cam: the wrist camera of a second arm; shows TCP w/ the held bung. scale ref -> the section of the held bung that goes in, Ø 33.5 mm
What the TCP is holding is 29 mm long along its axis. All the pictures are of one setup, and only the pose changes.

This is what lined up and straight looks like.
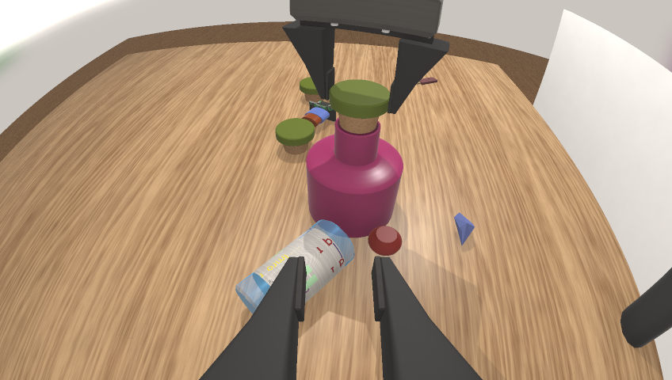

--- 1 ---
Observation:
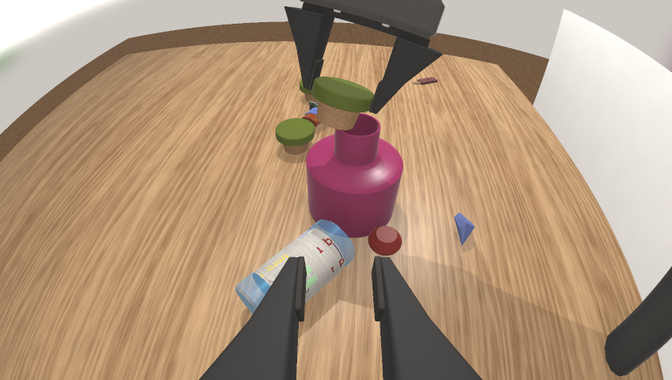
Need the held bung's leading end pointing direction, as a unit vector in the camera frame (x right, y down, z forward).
[-0.26, 0.79, 0.55]

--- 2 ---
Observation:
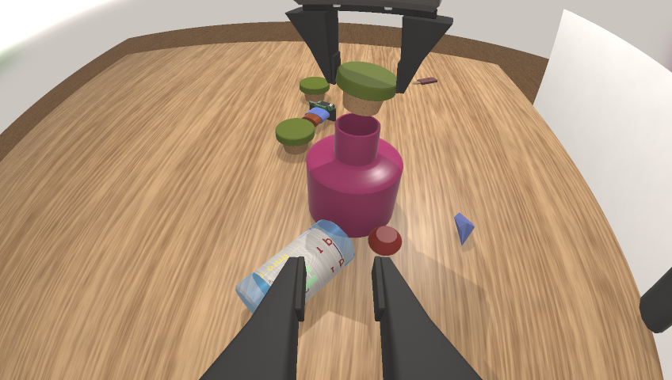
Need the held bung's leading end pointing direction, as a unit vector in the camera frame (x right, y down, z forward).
[-0.15, 0.68, 0.72]

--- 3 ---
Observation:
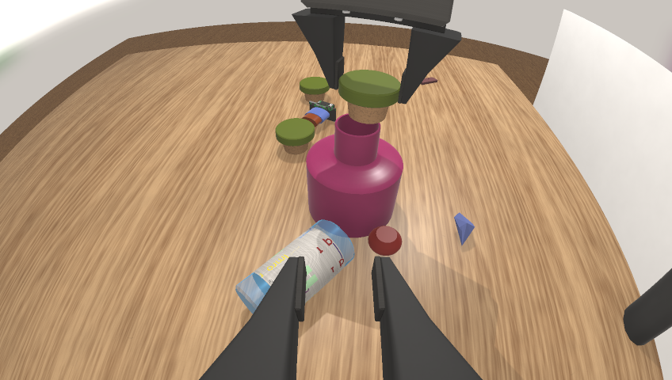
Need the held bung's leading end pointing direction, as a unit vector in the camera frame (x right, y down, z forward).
[-0.03, 0.71, 0.70]

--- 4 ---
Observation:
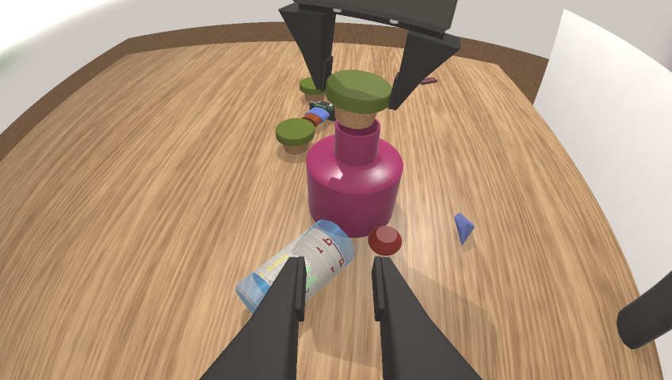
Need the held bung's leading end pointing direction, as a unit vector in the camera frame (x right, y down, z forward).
[-0.09, 0.67, 0.74]

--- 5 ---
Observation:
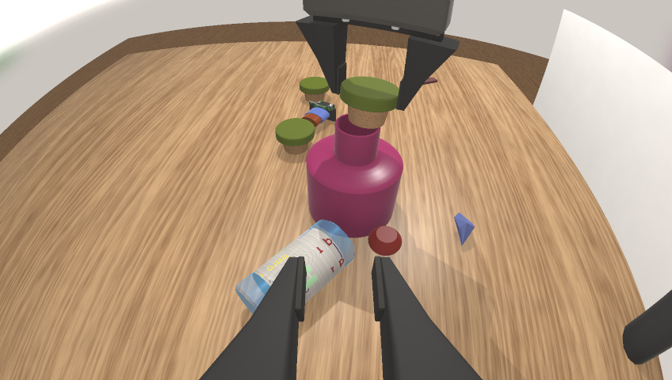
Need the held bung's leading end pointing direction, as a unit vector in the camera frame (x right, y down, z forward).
[-0.07, 0.75, 0.66]

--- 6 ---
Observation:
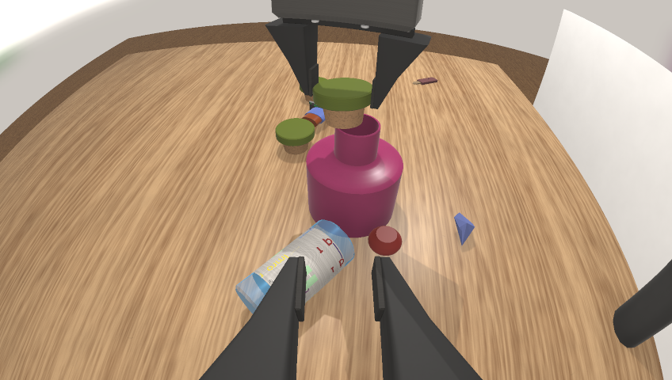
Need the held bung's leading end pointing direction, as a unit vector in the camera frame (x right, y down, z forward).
[0.04, 0.78, 0.63]

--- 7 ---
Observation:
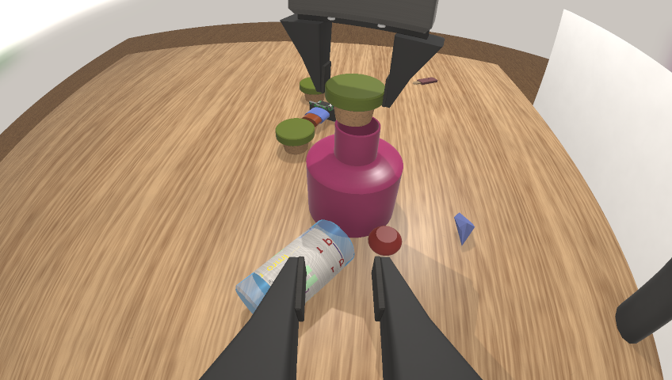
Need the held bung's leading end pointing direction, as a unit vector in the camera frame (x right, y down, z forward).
[-0.03, 0.71, 0.71]
